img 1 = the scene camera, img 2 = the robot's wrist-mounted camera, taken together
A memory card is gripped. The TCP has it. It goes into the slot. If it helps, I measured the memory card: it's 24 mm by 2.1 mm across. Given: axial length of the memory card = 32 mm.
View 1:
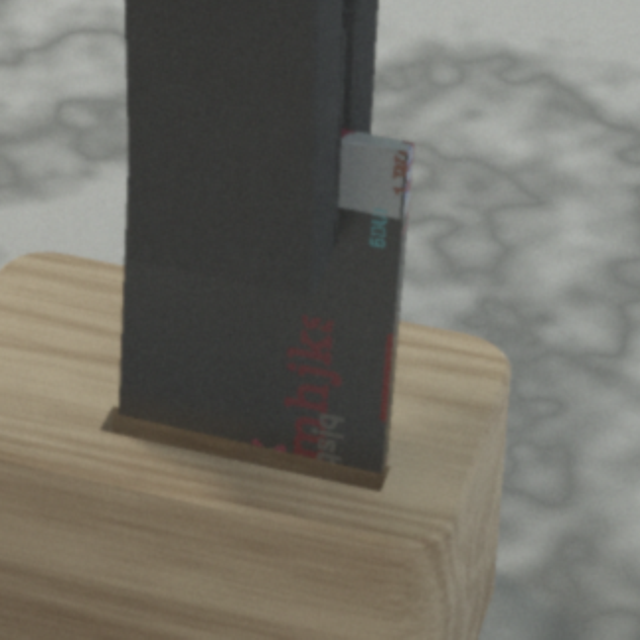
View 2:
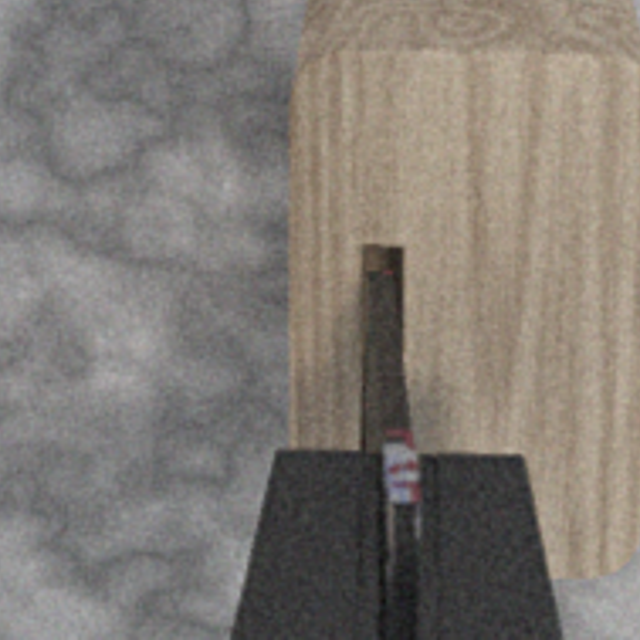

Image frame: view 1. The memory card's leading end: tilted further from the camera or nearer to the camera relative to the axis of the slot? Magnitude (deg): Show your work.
If it were straight, the memory card would be seen about 51° from end-on
It's seen about 55° from end-on
Its rear end leans 55 - 51 = 4° further from the camera, so its leading end points nearer to the camera
Final answer: nearer, 4 deg
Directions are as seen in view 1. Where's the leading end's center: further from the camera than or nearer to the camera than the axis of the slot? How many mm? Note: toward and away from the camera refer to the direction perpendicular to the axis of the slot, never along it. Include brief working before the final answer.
View 1: leading end at [251, 438], slot at [243, 448]
View 2: leading end at [378, 396], slot at [381, 379]
Let g be the gap along the axis, d the offset away from view 1's camera, and s the offset to the right in view 1
s ≈ 0.6 mm
In view 1 it looks 0.8 mm out along the axis: 0.78 g + 0.63 d = 0.8
In view 2 it looks -0.2 mm across the axis (right is positive): 0.96 d + 0.29 s = -0.2
Solving: g = 1.3 mm, d = -0.4 mm
Final answer: nearer, 0.4 mm
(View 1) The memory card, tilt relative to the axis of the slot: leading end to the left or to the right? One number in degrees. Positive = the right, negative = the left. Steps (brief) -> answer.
Leading end at [251, 438]
10 mm back along its center line: [257, 342]
If it were straight, that would be at [253, 347]
The difference has a component of 3.6 px to the right
At about 11.64 px/mm, that's 3.6 / 11.64 = 0.3 mm
Its rear end leans asin(0.3 / 10) = 2° that way, so its leading end points to the left
Final answer: -2
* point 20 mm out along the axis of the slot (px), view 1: [247, 262]
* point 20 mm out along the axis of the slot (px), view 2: [376, 519]
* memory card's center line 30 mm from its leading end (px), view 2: [400, 629]
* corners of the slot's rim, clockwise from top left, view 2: [361, 244], [405, 245], [401, 510], [358, 509]
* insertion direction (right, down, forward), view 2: [0.03, -0.26, 0.97]
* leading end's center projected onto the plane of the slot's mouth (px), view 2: [378, 387]
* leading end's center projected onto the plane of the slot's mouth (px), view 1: [251, 451]
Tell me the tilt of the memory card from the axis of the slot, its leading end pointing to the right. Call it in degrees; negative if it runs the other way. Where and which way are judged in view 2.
-4
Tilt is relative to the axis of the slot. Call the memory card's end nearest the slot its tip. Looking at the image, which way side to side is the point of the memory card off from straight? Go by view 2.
Left
